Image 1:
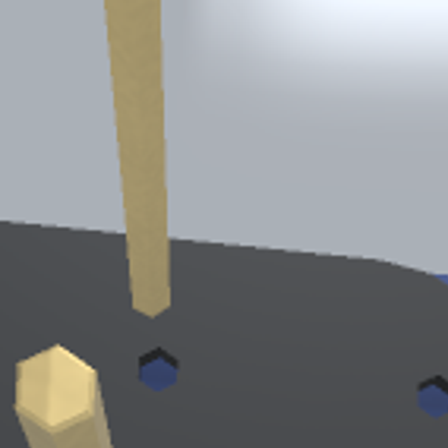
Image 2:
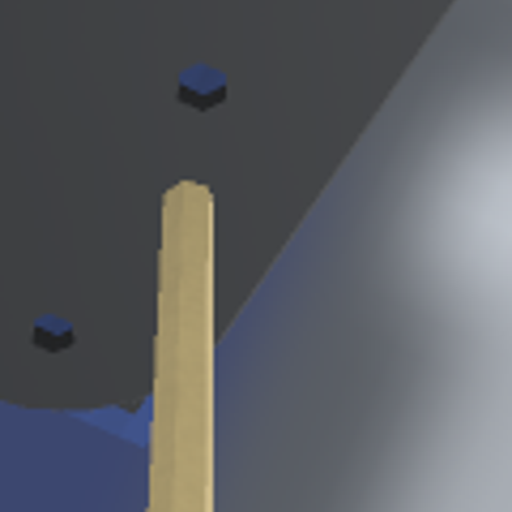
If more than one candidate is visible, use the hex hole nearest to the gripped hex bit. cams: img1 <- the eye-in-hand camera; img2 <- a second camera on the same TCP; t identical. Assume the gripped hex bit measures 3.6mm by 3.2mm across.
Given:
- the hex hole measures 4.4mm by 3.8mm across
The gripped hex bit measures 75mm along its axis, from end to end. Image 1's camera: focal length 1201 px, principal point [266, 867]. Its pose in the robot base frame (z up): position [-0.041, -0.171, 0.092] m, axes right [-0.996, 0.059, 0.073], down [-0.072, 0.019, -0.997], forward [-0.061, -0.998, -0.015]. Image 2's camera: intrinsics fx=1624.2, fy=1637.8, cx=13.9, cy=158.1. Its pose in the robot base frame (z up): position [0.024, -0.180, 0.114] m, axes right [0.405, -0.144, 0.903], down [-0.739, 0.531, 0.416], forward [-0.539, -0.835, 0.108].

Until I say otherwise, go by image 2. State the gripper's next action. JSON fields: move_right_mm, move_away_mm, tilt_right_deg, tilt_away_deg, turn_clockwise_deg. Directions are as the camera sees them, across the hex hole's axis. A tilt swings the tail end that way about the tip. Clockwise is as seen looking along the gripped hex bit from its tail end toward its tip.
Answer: {"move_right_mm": 0.1, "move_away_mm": 0.2, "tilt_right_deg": -2, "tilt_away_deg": -1, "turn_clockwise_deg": 9}
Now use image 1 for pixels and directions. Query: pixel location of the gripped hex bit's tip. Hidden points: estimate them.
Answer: [150, 297]
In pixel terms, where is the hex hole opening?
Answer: [158, 369]
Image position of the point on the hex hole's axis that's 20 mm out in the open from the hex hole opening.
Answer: [150, 273]
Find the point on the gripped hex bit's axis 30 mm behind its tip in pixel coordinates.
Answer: [135, 51]
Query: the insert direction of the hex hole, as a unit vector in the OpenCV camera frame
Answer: [-0.06, -0.02, 1.00]
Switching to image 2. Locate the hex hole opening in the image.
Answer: [201, 87]
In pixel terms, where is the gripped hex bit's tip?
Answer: [188, 199]
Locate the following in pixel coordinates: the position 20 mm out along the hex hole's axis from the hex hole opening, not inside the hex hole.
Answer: [187, 234]
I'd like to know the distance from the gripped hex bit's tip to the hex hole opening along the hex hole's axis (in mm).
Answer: 16.0 mm
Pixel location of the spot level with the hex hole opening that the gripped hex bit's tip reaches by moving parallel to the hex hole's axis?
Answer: [200, 85]
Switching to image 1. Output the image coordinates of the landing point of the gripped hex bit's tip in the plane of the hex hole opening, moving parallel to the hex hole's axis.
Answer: [156, 371]
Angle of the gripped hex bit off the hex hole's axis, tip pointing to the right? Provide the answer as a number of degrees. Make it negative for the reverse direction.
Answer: 0
